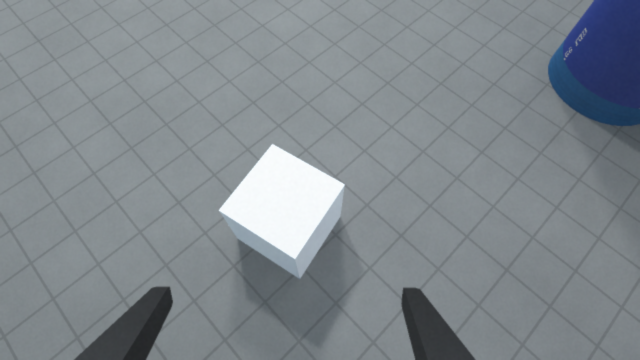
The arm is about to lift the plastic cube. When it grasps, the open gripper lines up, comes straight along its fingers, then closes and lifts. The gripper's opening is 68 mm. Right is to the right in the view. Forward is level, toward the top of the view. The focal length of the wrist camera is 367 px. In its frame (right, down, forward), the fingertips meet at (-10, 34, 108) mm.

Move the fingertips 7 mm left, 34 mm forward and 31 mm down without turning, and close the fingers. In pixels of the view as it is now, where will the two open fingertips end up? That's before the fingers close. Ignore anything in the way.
(196, 221) and (361, 221)

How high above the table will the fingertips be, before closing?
21 mm

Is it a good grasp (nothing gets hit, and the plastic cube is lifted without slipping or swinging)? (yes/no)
yes

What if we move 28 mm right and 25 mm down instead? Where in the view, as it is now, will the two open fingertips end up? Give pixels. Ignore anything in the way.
(274, 305) and (466, 306)

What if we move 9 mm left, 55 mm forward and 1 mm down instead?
(173, 139) and (360, 140)
